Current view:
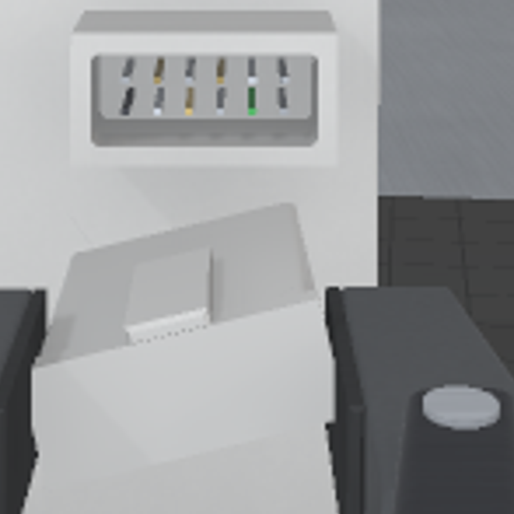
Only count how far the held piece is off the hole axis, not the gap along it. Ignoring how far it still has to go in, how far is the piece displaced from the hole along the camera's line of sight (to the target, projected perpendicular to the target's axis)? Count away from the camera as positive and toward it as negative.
+14.8 mm

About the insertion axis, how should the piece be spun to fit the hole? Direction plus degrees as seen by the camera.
CW 14°

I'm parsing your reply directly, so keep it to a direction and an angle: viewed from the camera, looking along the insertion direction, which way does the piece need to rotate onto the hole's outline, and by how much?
clockwise 14°

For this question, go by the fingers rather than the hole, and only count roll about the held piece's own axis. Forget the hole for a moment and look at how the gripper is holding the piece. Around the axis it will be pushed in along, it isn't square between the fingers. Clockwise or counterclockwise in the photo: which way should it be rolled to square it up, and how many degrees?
clockwise, 14 degrees

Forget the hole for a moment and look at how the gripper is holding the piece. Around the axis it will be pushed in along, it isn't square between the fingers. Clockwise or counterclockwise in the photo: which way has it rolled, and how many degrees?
counterclockwise, 14 degrees

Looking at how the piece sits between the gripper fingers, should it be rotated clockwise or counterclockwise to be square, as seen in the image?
Clockwise
